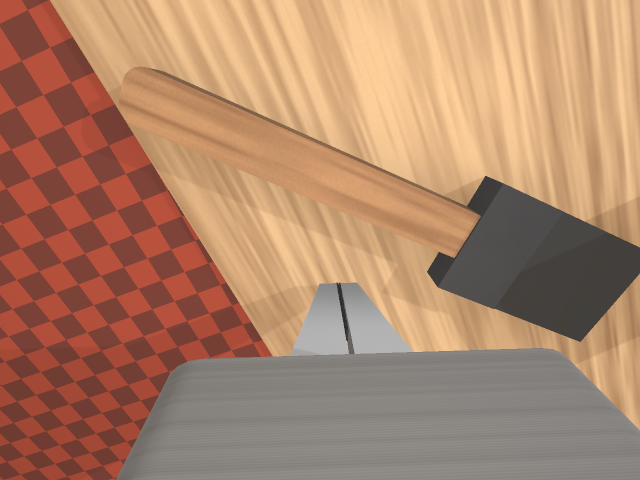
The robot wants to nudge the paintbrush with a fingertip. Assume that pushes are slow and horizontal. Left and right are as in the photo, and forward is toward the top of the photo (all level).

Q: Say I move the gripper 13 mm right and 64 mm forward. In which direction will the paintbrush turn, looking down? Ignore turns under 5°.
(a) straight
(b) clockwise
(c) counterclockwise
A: b
